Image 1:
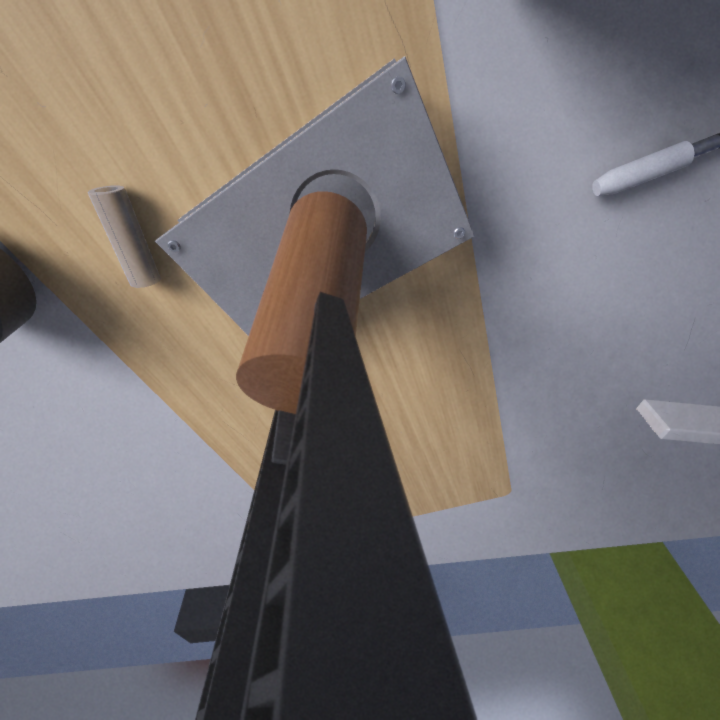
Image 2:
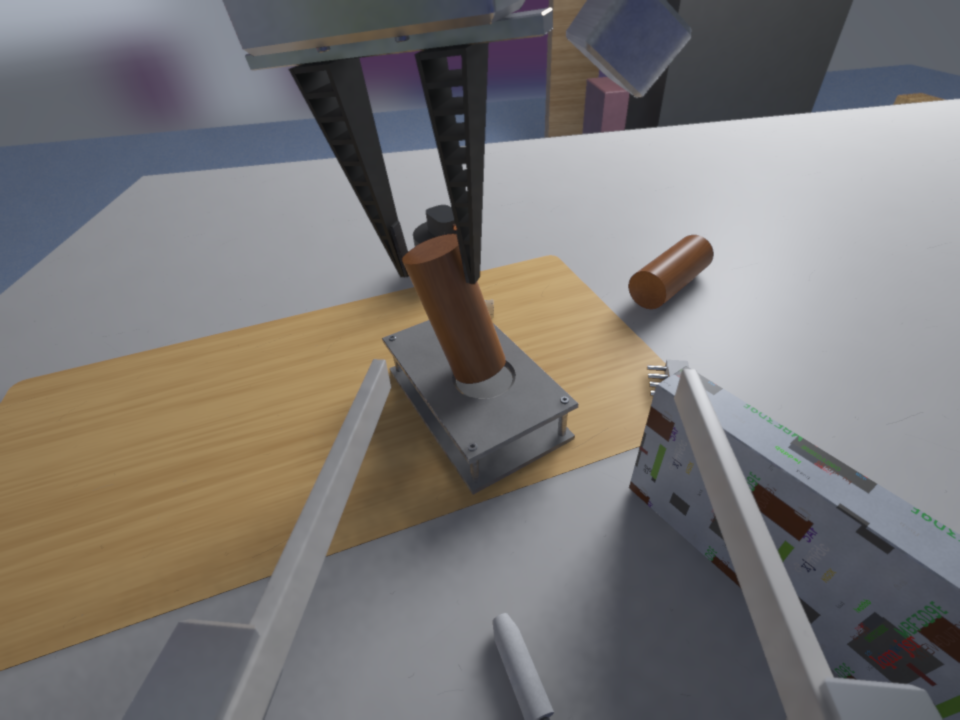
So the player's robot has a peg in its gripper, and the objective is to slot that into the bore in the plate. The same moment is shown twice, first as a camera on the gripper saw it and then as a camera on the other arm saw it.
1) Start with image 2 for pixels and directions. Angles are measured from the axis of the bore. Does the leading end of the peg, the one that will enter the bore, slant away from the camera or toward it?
toward

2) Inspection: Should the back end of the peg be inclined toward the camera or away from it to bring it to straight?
The back end should be inclined 8° toward the camera.

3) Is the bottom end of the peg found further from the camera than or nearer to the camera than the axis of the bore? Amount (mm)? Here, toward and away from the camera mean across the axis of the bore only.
further, 3.4 mm

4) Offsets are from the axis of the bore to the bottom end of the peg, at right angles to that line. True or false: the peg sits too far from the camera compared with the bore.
True

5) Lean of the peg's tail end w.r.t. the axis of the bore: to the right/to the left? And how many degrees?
left, 15°

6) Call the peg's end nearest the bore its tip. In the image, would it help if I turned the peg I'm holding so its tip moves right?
No
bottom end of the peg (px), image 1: (327, 229)
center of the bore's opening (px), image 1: (335, 219)
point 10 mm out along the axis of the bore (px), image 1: (335, 228)
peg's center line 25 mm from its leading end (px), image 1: (319, 270)
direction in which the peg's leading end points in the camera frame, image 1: [0.08, -0.81, 0.59]
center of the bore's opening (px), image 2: (483, 375)
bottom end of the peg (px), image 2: (479, 366)
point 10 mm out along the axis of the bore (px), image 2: (483, 363)
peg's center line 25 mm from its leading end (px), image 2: (465, 331)
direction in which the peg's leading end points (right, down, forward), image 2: [0.32, 0.79, 0.53]
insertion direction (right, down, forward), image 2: [0.06, 0.75, 0.66]
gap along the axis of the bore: 4.7 mm
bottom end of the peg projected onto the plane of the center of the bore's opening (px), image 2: (480, 372)
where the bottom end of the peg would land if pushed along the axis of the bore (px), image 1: (328, 225)

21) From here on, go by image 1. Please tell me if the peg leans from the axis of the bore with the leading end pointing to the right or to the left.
right
